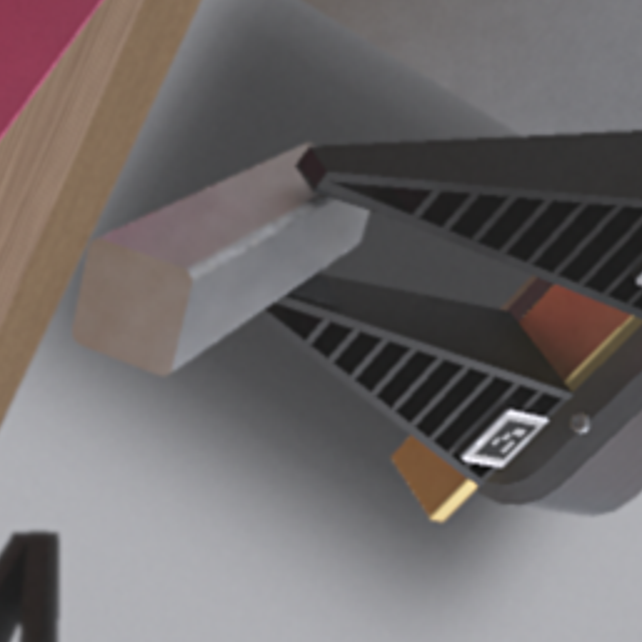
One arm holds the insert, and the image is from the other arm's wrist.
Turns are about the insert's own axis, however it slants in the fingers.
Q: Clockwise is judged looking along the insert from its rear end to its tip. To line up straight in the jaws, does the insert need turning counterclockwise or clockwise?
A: counterclockwise

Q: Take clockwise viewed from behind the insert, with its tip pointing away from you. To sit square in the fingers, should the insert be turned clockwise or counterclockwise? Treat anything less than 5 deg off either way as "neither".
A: counterclockwise
